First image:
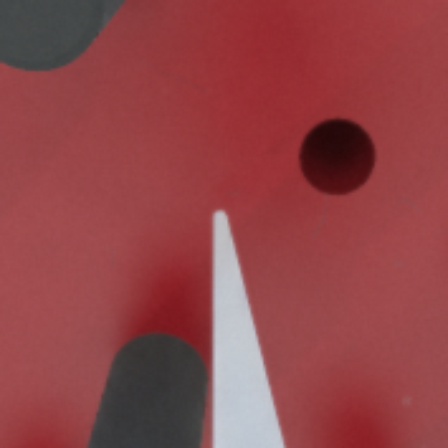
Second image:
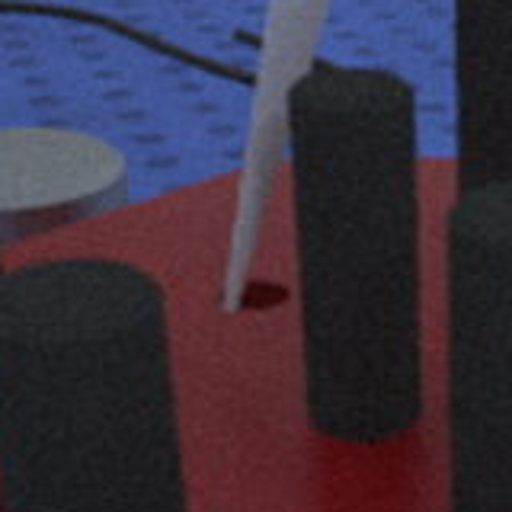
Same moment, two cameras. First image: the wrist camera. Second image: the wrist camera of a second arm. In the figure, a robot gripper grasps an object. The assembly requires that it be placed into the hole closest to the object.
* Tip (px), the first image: (219, 216)
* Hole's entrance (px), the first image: (337, 157)
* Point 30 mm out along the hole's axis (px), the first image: (351, 226)
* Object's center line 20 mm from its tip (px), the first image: (231, 310)
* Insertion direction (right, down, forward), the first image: [-0.02, -0.47, 0.88]
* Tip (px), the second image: (229, 307)
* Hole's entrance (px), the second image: (255, 295)
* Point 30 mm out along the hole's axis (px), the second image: (238, 78)
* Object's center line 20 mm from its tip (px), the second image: (262, 162)
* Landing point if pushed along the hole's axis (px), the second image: (233, 348)
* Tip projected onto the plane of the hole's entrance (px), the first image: (221, 204)
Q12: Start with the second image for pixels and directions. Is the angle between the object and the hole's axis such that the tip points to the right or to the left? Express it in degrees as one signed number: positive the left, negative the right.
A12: 15
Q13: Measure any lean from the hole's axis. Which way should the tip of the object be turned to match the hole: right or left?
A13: Right
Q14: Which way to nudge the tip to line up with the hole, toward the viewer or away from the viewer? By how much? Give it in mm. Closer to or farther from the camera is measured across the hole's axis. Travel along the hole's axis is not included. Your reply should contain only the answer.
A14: 15 mm away
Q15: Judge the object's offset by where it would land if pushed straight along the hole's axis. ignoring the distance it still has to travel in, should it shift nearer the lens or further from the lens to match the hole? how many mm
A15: further from the lens, 15 mm
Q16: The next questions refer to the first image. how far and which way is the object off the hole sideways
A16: 15 mm left
